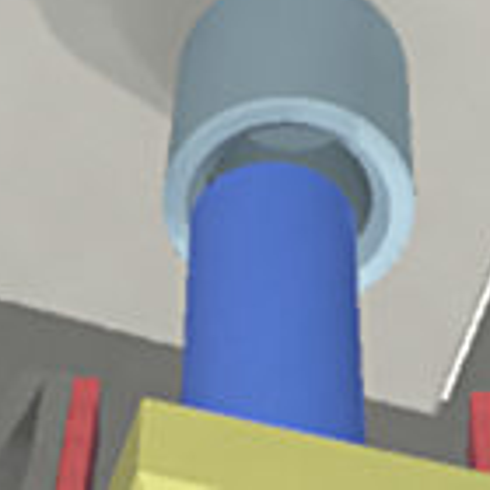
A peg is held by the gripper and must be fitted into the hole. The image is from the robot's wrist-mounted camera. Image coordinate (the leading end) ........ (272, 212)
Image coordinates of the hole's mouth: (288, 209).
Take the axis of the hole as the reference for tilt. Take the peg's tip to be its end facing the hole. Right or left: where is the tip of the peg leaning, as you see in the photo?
left
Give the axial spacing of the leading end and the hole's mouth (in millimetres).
0.6 mm
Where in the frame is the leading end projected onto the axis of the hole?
(288, 214)
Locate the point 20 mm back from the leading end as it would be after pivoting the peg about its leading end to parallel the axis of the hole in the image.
(262, 410)
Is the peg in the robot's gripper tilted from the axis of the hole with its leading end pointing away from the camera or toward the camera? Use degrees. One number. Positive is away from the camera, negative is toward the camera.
-6
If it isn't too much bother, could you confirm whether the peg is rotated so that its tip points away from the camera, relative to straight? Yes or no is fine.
No
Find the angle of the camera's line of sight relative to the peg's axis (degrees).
42 deg
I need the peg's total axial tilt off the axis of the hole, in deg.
6 deg
